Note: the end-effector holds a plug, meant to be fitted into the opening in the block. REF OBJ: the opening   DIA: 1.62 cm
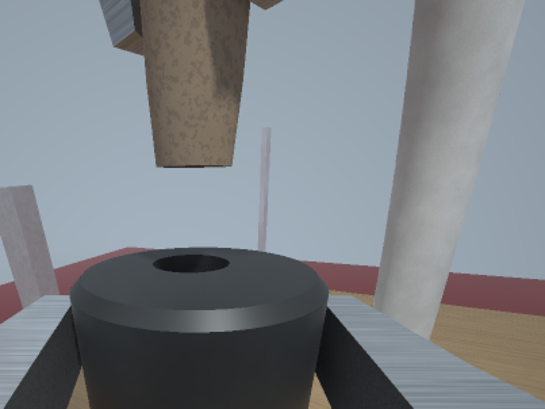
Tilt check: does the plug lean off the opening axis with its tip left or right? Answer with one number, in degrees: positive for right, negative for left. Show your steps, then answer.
Tip at (194, 166)
20 mm back along its center line: (194, 22)
If it were straight, that would be at (193, 23)
The difference has a component of 1.8 px right
At about 6.43 px/mm, that's 1.8 / 6.43 = 0.3 mm
Its rear end leans asin(0.3 / 20) = 1° that way, so its tip points left
Answer: -1
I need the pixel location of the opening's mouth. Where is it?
(191, 262)
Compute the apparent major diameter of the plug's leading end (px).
75 px
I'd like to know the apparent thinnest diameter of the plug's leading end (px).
2 px
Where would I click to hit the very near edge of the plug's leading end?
(194, 165)
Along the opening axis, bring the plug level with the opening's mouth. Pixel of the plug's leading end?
(194, 264)
